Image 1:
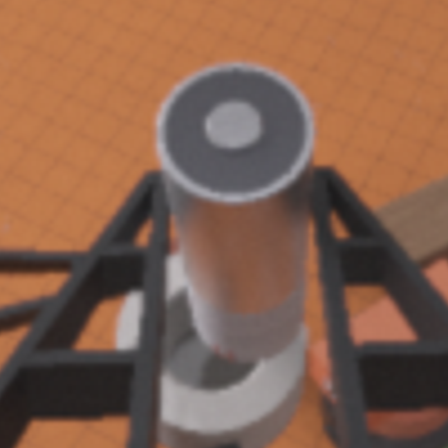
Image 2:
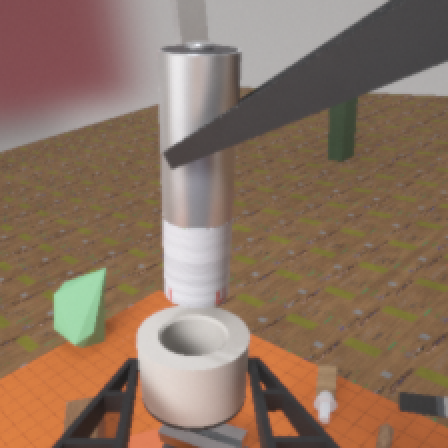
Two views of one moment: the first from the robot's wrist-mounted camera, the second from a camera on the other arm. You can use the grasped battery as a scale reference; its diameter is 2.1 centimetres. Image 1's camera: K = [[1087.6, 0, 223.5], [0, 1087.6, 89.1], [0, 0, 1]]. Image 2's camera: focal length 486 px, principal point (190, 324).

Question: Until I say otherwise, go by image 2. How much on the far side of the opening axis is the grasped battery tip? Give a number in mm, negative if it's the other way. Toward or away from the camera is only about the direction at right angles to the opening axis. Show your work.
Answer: Image 2: leading end at (196, 291), opening at (193, 334)
Image 1: leading end at (248, 308), opening at (211, 335)
Let g be the gap along the axis, d the offset away from image 2's camera, and s the offset to the right in image 2
s ≈ 1.3 mm
In image 2 it looks 14.1 mm out along the axis: 0.81 g + 0.58 d = 14.1
In image 1 it looks 7.7 mm across the axis (right is positive): 0.99 d + 0.17 s = 7.7
Solving: g = 12.0 mm, d = 7.6 mm
Final answer: 7.6
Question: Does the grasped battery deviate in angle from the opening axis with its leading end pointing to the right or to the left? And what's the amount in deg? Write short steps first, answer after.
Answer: Leading end at (196, 291)
50 mm back along its center line: (198, 133)
If it were straight, that would be at (195, 132)
The difference has a component of 2.8 px to the right
At about 3.69 px/mm, that's 2.8 / 3.69 = 0.8 mm
Its back end leans asin(0.8 / 50) = 1° that way, so its leading end points to the left
Final answer: left, 1°
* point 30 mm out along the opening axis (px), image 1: (203, 277)
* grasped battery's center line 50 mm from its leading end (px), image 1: (240, 193)
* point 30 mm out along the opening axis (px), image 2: (192, 251)
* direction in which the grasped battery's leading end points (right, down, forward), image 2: [0.00, 0.82, 0.58]
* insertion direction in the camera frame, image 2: [0.01, 0.83, 0.56]
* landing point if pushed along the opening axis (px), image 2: (196, 321)
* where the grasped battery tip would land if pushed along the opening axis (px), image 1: (249, 329)
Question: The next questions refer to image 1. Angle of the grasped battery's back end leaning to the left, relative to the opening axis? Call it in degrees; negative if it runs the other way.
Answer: 1
